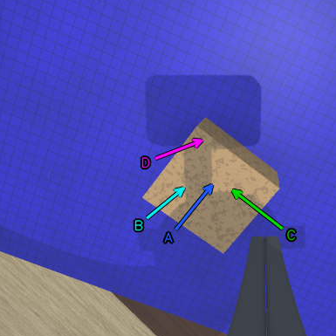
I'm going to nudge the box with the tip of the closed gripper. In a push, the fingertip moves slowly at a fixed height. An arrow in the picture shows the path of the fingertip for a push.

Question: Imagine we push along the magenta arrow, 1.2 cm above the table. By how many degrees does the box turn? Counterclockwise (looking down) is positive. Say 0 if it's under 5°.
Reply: -21
